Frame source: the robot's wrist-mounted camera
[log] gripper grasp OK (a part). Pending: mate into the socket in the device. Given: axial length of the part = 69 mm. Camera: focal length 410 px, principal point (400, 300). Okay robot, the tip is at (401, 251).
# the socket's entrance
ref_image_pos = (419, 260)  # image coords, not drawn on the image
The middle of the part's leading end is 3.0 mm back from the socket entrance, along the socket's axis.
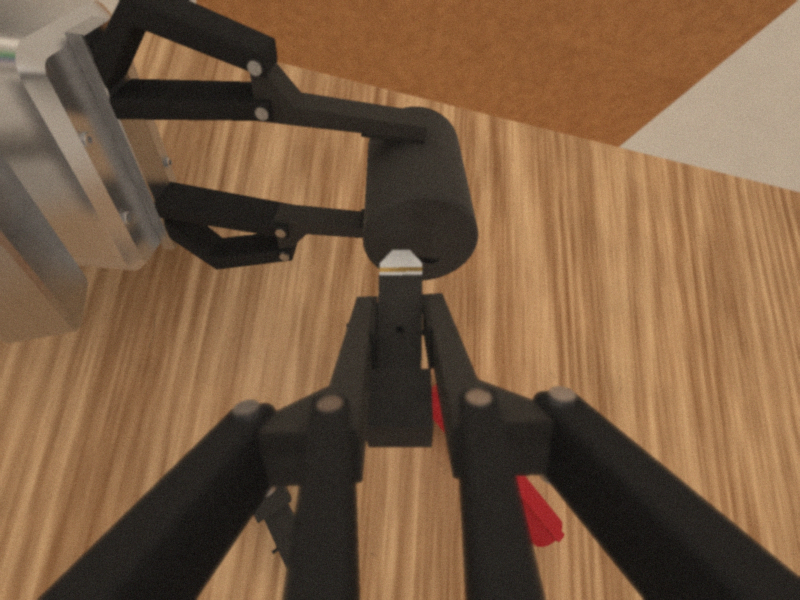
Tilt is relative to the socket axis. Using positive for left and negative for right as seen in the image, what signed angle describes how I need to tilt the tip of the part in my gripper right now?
2°
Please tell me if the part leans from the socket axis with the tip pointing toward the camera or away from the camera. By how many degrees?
Toward, 1°
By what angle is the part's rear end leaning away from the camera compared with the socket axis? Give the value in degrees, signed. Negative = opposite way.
+1
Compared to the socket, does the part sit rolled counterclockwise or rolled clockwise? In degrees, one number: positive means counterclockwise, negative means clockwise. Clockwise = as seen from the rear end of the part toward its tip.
+12
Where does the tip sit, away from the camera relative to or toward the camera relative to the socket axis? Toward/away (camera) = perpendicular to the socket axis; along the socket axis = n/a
Toward
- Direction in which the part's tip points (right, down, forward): [0.01, -0.77, 0.63]
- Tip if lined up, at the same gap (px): (420, 265)
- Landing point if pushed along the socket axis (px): (400, 245)
